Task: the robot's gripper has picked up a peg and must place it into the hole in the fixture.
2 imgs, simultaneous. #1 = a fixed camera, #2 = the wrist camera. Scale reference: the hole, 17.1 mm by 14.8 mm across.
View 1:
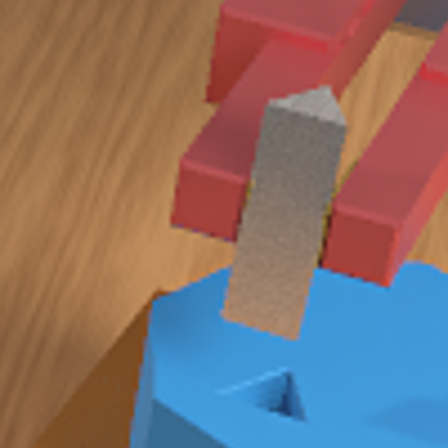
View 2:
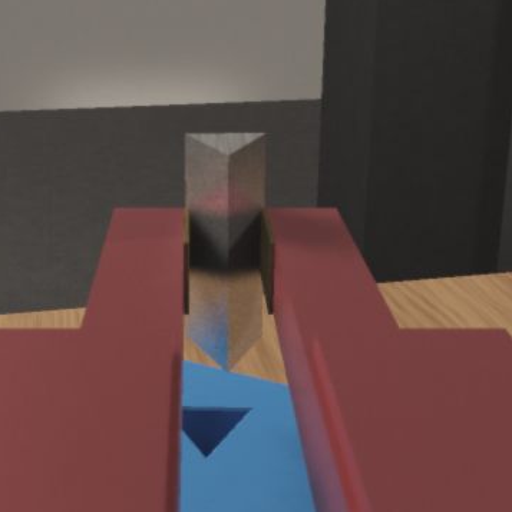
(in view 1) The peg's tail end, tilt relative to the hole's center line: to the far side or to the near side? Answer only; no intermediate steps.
Far side
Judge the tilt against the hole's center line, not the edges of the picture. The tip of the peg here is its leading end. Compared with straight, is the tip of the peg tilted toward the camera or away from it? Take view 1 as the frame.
The tip is tilted 2.1° toward the camera.
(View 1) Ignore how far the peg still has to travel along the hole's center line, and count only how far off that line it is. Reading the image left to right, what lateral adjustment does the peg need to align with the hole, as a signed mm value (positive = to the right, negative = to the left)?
+3.7 mm
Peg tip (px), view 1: (266, 319)
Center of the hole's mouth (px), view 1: (271, 393)
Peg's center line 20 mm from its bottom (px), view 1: (288, 221)
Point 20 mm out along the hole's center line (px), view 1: (290, 302)
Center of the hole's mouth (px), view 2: (207, 423)
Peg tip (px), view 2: (225, 347)
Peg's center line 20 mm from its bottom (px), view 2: (225, 253)
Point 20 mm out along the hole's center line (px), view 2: (207, 331)
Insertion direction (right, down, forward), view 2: [0.00, 0.97, 0.24]
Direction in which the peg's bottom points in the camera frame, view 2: [0.01, 0.96, 0.28]
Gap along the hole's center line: 15.9 mm
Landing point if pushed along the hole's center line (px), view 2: (224, 419)
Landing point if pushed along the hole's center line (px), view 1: (251, 391)
